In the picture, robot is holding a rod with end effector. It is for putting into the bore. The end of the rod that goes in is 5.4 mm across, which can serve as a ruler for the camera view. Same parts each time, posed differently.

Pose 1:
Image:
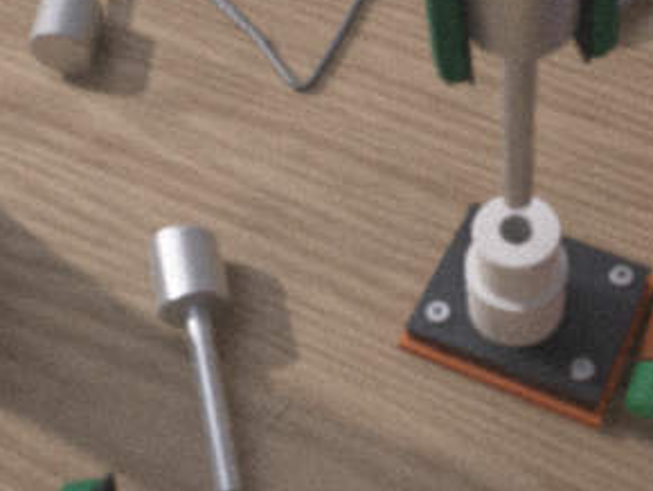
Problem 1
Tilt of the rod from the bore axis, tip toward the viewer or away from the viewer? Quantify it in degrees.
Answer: 0 degrees
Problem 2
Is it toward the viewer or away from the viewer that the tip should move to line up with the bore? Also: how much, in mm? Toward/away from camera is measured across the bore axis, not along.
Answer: 0.0 mm
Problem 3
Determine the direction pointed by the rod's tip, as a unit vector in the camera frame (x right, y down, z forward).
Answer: [0.00, 0.49, 0.87]

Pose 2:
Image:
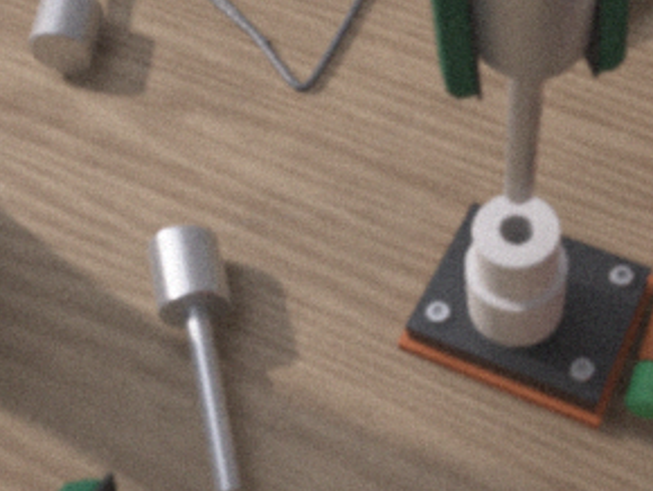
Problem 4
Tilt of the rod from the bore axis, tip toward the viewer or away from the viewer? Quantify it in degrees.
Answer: 6 degrees away
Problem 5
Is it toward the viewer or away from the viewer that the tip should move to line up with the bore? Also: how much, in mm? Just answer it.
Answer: 1.2 mm toward
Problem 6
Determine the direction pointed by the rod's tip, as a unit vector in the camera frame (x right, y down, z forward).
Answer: [-0.03, 0.40, 0.92]

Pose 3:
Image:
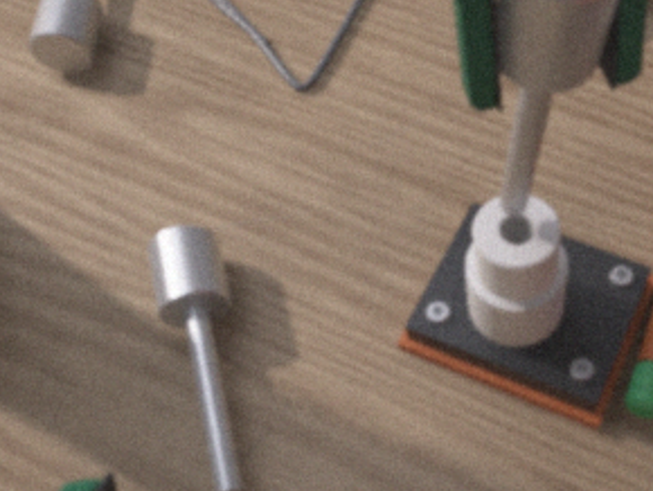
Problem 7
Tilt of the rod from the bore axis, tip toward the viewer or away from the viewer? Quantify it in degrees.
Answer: 3 degrees away
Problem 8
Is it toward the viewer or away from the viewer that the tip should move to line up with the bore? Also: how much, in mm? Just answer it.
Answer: 2.9 mm toward
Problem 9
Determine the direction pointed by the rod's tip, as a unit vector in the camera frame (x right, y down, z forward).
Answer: [-0.10, 0.43, 0.90]

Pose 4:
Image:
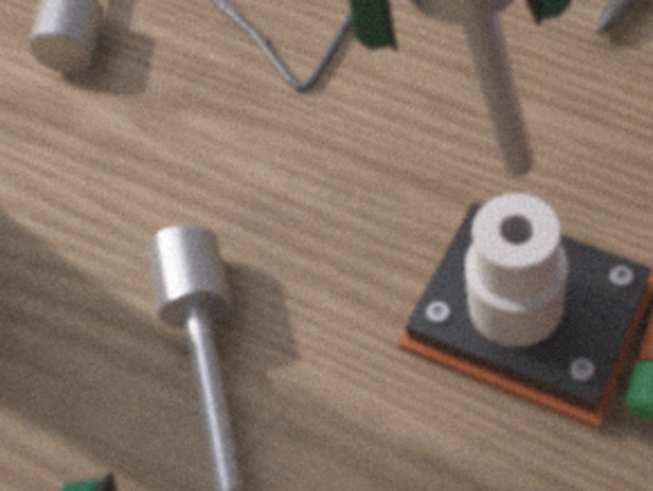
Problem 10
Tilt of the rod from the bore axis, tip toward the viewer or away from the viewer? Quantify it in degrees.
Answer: 5 degrees away
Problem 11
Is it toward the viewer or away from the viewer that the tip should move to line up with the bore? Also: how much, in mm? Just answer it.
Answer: 1.5 mm away
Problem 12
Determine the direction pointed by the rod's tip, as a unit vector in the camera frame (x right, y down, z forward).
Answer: [0.15, 0.41, 0.90]

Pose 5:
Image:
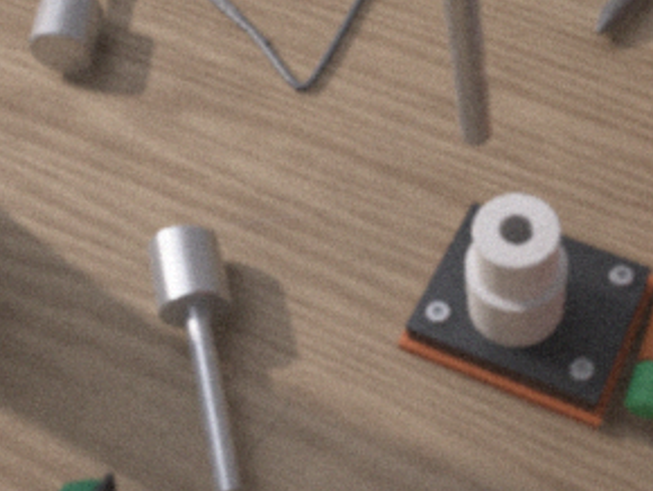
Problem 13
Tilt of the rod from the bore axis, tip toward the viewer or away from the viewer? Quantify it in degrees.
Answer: 0 degrees
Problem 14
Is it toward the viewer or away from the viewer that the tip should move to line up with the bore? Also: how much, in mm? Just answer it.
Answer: 4.7 mm toward
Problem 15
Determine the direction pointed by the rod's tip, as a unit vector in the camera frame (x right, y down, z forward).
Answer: [0.03, 0.48, 0.88]

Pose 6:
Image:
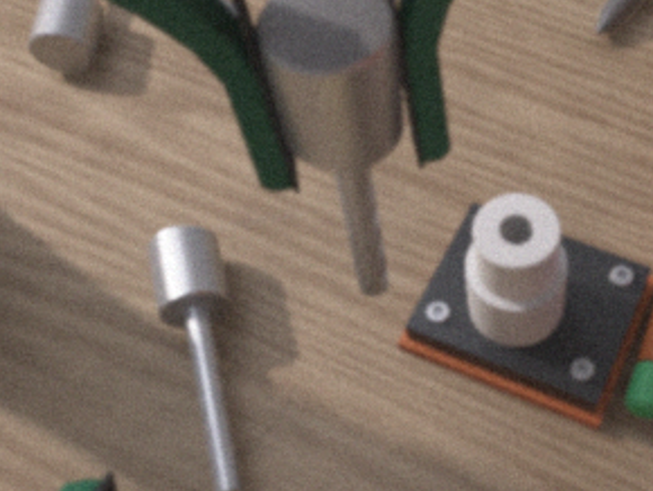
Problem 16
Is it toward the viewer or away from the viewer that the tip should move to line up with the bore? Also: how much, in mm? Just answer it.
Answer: 11.6 mm away
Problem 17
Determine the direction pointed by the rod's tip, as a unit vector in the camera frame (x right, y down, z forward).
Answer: [-0.05, 0.49, 0.87]

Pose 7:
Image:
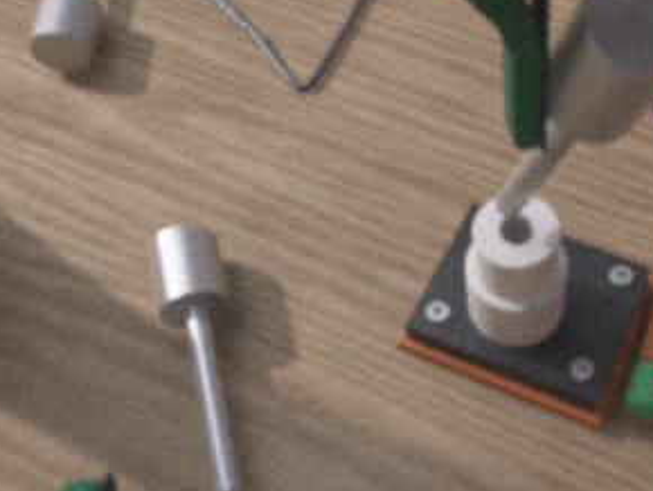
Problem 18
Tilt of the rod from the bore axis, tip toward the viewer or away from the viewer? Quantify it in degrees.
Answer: 12 degrees away
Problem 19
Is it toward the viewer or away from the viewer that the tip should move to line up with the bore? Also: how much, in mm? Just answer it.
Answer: 2.1 mm toward
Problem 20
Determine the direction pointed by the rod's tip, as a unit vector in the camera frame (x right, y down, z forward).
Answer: [-0.26, 0.28, 0.92]

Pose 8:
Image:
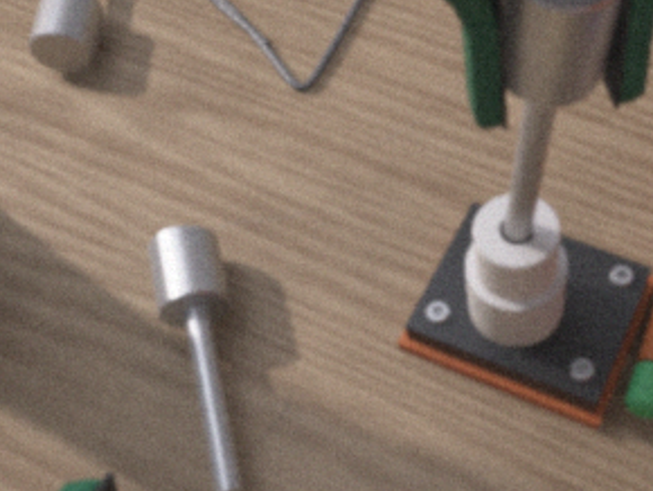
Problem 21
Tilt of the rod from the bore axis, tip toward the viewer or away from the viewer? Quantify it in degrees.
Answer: 1 degree toward
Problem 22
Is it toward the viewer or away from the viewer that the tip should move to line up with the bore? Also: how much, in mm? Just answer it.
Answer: 0.3 mm away
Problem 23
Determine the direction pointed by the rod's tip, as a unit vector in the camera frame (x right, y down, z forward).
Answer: [-0.10, 0.50, 0.86]
